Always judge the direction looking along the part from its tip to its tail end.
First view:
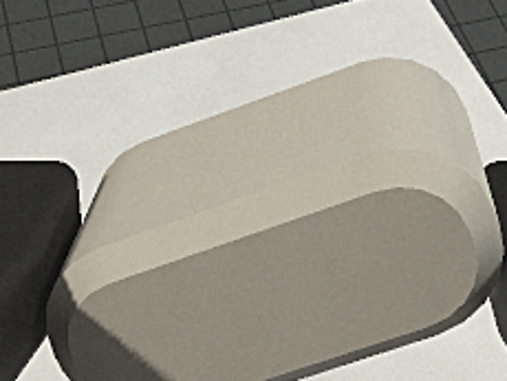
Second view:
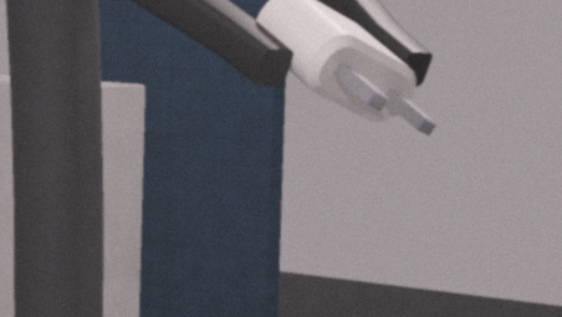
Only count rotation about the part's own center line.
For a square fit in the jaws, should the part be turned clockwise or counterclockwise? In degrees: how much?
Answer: counterclockwise, 21.1°
